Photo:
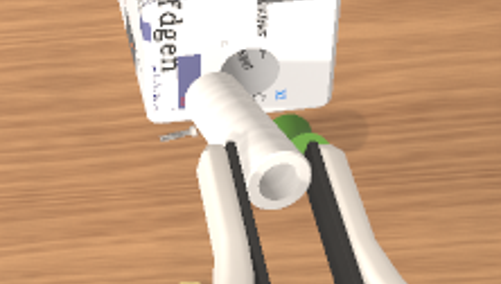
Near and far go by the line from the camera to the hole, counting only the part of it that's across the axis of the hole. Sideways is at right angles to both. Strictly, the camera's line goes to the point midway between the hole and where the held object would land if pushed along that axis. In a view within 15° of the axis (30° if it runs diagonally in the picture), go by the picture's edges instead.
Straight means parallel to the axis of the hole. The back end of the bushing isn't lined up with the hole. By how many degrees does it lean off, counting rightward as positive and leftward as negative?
+11.3°

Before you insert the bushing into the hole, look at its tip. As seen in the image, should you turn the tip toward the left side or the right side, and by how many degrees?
The right side, 11.3 degrees

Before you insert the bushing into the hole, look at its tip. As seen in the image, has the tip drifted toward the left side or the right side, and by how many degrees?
The left side, 11.3 degrees

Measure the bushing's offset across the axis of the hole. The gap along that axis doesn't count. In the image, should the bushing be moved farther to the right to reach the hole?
Yes

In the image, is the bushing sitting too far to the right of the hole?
No

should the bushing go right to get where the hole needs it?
yes

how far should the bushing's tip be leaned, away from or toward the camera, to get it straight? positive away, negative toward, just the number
-3.3°

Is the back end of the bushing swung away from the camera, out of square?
No
